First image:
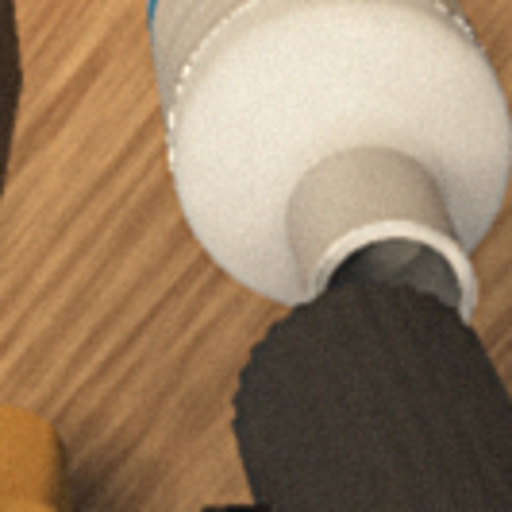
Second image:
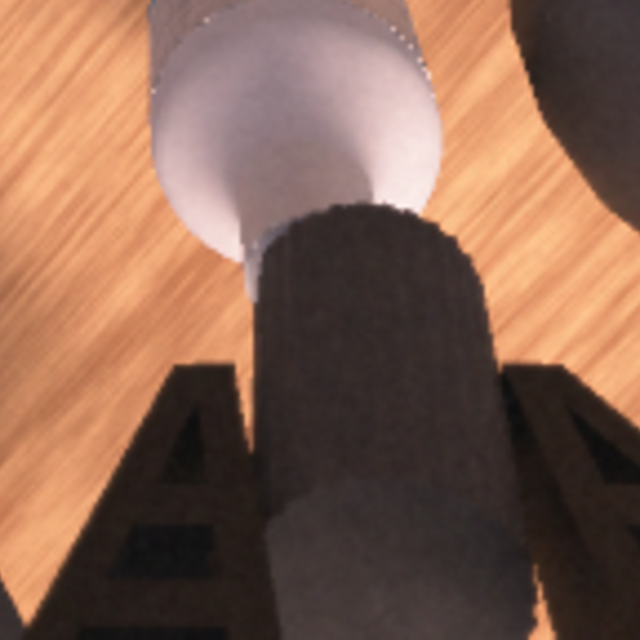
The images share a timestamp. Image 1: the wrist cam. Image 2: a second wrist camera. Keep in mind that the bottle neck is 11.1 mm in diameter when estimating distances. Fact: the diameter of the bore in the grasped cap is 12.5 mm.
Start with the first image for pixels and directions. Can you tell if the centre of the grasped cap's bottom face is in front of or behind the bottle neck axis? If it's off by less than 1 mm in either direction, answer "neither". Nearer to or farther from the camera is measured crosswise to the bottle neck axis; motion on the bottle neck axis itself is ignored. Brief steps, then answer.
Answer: The first image: leading end at (361, 399), bottle neck at (391, 299)
The second image: leading end at (369, 301), bottle neck at (316, 276)
Let g be the gap along the axis, d the offset away from the first image's camera, and s the offset to the right in the first image
s ≈ -3.7 mm
In the first image it looks 4.9 mm out along the axis: 0.6 g + 0.8 d + 0.02 s = 4.9
In the second image it looks 2.0 mm out along the axis: 0.62 g - 0.78 d + 0.1 s = 2.0
Solving: g = 6.0 mm, d = 1.7 mm
Final answer: behind
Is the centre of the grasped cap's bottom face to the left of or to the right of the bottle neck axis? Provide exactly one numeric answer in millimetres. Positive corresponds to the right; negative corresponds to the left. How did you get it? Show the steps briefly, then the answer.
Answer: Leading end at (361, 399), bottle neck at (391, 299)
Gap along the axis ≈ 6.0 mm
Pushed straight on, it lands at (343, 337)
Its miss has a component of 57.3 px to the left
Scale that way ≈ 15.35 px/mm
Offset = 57.3 / 15.35 = 3.7 mm
Final answer: -3.7
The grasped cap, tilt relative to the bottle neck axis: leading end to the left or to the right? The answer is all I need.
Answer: left
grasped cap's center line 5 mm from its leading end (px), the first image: (384, 455)
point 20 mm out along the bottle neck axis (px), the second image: (348, 486)
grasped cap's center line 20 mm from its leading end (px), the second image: (385, 529)
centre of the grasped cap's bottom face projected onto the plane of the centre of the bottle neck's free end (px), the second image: (358, 247)
